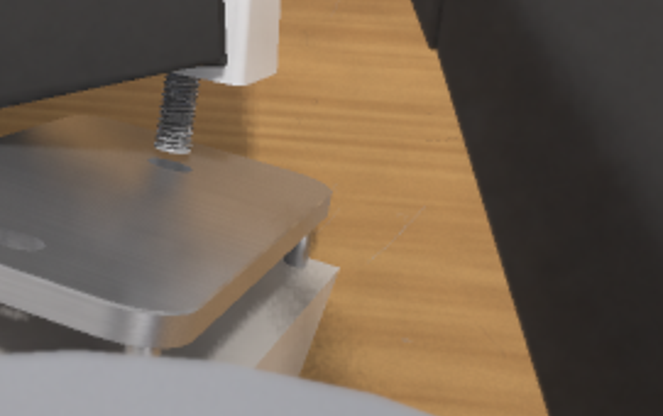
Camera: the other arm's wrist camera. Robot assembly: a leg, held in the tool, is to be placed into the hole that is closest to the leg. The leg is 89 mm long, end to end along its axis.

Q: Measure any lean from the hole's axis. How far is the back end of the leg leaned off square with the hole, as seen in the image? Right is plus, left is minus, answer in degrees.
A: -4°

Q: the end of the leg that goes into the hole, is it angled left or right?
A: right
